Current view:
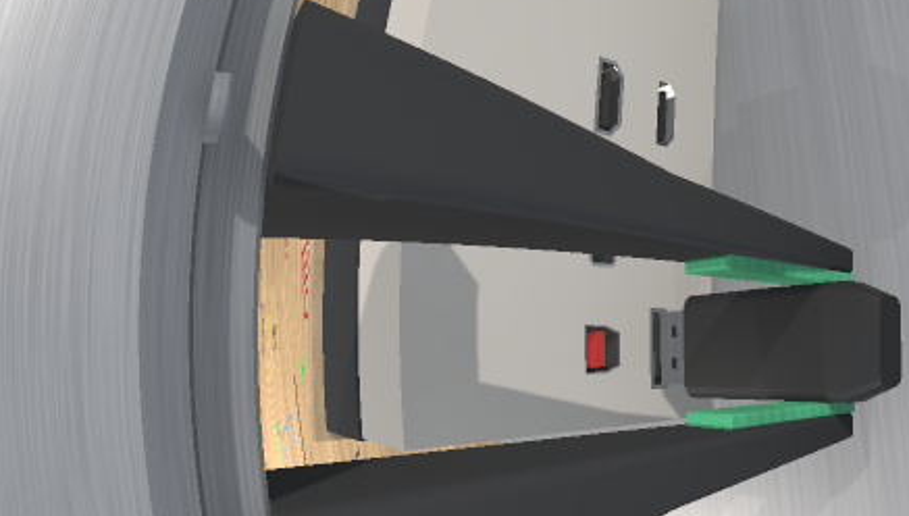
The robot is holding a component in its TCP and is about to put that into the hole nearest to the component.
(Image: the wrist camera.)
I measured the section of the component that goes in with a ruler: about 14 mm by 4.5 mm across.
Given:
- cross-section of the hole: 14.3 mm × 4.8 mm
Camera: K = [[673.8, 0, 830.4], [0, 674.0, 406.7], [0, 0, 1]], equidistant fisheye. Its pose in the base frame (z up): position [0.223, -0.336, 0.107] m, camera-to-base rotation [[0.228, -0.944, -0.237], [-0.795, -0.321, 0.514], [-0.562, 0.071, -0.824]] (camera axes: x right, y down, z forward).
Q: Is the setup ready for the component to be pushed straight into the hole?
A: Yes. It's lined up and straight, so push it straight in.
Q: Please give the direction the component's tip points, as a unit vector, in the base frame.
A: [-0.29, 0.96, 0.00]
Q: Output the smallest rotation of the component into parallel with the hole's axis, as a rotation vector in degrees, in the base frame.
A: [0, 0, 0]
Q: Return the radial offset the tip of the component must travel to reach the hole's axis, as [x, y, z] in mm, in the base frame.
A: [0.0, 0.0, 0.0]
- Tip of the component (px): (668, 348)
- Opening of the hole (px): (662, 348)
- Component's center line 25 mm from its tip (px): (764, 344)
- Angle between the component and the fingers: 90°
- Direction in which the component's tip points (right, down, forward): [-0.83, -0.03, 0.56]
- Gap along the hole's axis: 1.8 mm
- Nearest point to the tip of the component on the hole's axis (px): (668, 348)
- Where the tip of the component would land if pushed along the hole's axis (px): (662, 348)
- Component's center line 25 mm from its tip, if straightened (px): (764, 345)
